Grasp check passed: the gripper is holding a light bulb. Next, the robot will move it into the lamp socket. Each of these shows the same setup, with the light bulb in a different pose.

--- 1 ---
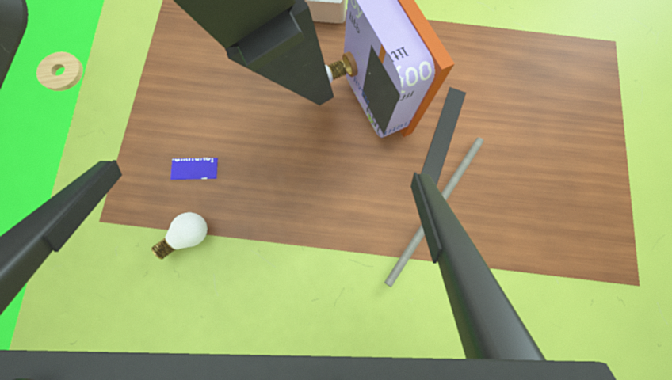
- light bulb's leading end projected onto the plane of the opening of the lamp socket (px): (347, 65)

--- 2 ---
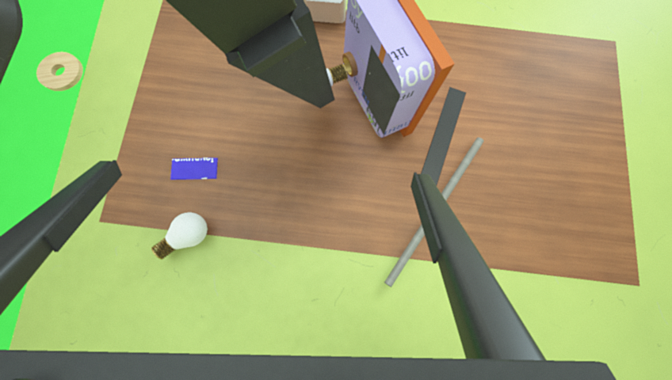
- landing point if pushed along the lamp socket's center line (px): (350, 69)

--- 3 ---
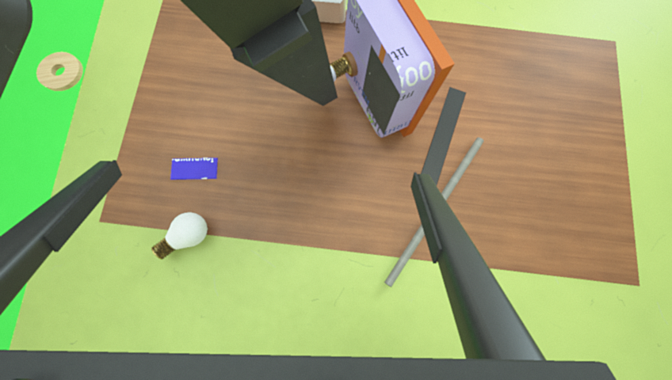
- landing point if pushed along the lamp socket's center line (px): (347, 63)

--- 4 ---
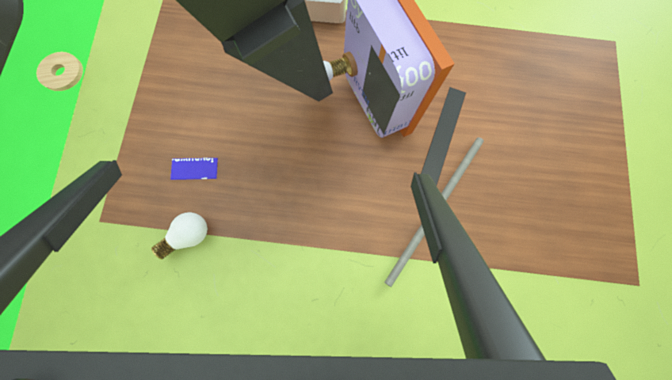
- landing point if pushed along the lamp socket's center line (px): (346, 64)
